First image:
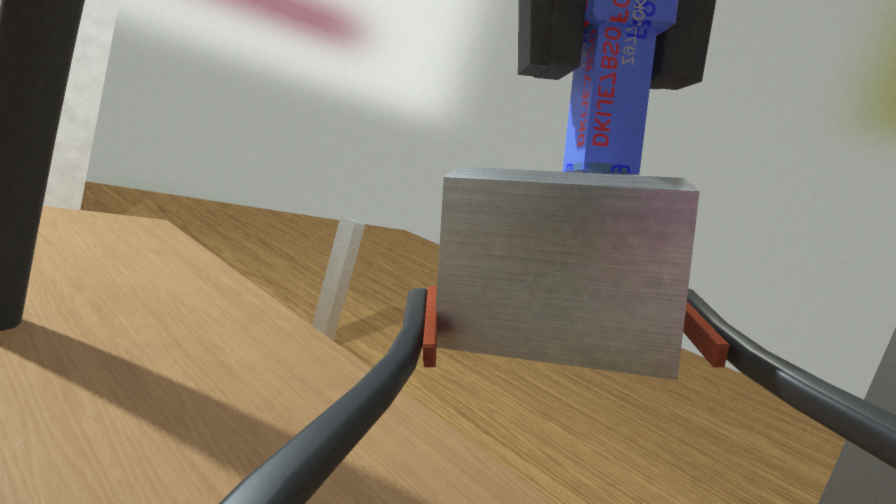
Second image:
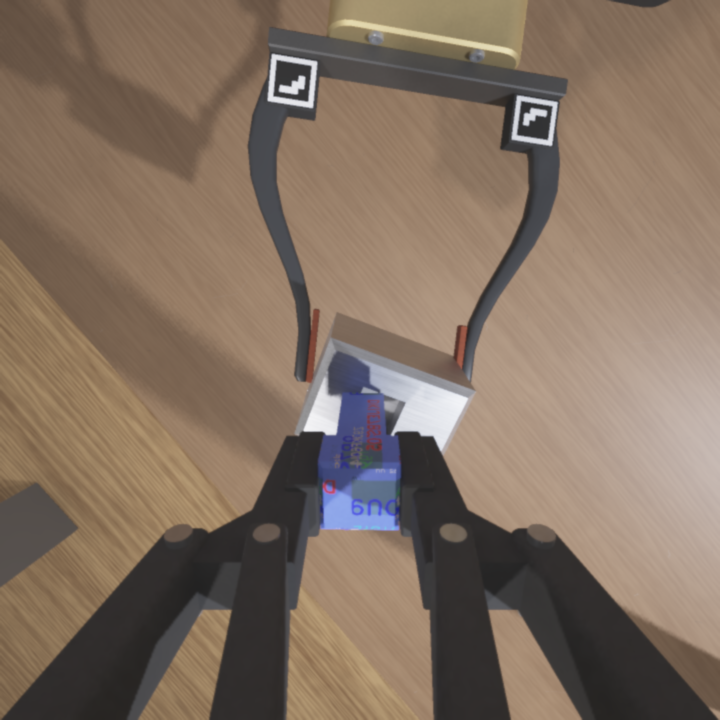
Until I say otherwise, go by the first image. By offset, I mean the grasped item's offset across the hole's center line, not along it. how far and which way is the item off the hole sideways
4.4 mm right

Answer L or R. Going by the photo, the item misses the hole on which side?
R
